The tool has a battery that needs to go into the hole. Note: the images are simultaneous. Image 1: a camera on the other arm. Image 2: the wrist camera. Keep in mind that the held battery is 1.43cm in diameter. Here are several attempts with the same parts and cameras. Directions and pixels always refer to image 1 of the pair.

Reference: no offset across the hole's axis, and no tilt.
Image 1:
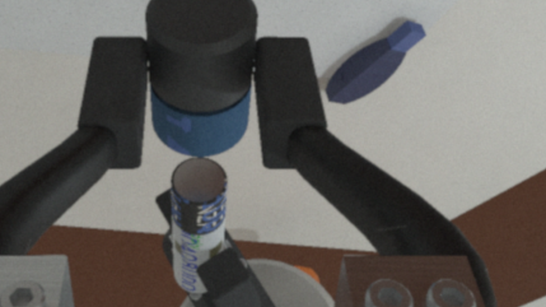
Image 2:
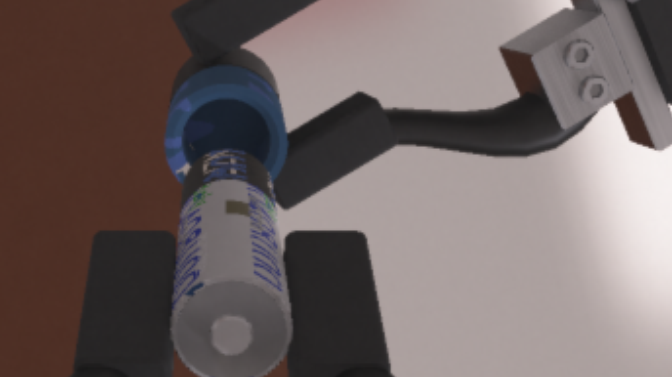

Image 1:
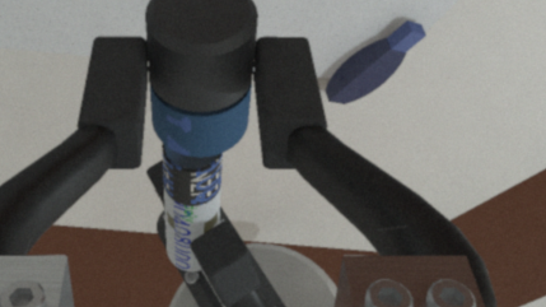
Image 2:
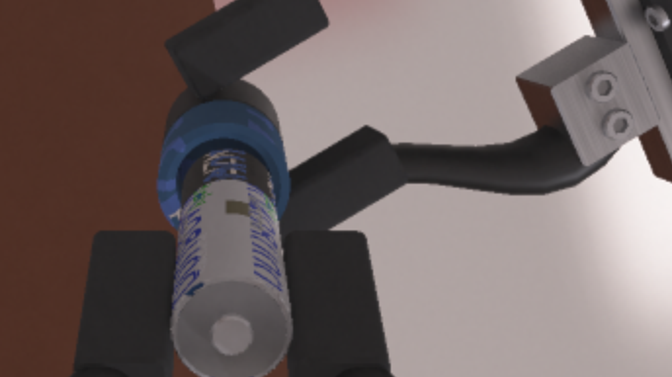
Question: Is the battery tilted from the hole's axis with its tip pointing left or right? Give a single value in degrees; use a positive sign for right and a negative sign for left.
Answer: 0
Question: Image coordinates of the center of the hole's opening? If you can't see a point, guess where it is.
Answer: (200, 116)
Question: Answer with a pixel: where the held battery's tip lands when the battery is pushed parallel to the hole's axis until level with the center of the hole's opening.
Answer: (192, 122)
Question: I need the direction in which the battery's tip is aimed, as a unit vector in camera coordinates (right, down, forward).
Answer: [0.01, -0.68, -0.74]
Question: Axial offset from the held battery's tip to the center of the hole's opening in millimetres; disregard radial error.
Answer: 8.8 mm

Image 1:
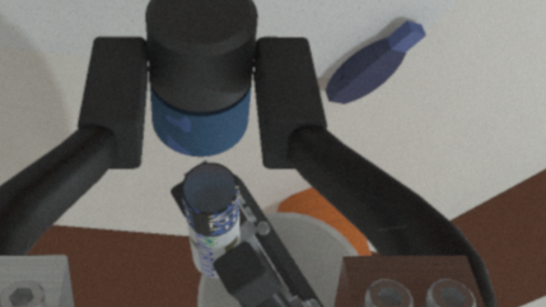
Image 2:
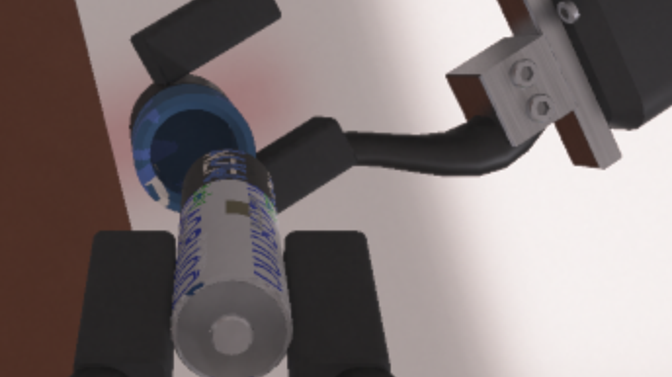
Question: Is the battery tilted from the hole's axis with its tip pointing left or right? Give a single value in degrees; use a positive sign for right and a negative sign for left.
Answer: -3
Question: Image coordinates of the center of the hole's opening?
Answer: (200, 116)
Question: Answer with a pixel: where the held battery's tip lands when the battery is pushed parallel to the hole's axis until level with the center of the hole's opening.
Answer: (211, 124)
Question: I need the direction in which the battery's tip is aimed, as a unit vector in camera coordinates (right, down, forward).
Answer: [-0.05, -0.56, -0.82]
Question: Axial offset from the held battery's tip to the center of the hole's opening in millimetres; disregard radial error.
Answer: 26.1 mm

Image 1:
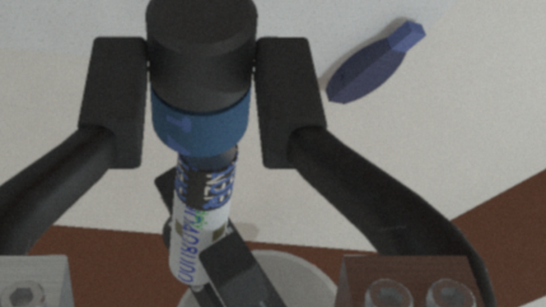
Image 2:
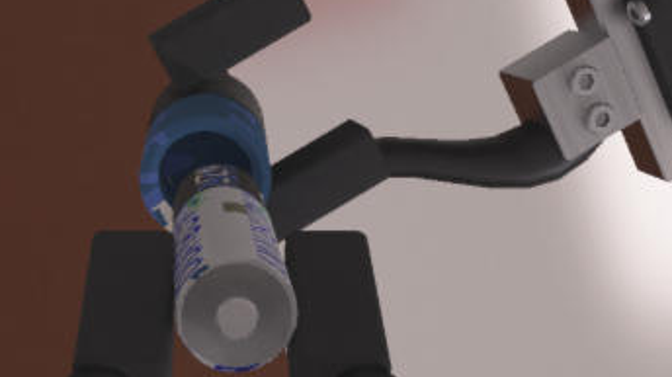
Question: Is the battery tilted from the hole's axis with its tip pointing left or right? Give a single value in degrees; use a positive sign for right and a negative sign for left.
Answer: +3
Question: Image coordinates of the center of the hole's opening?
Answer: (200, 116)
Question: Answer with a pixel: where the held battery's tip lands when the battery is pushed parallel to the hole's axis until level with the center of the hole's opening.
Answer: (209, 121)
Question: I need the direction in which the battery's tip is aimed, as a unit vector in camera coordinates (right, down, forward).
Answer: [0.07, -0.73, -0.68]
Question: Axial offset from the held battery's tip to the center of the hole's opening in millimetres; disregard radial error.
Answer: 10.3 mm
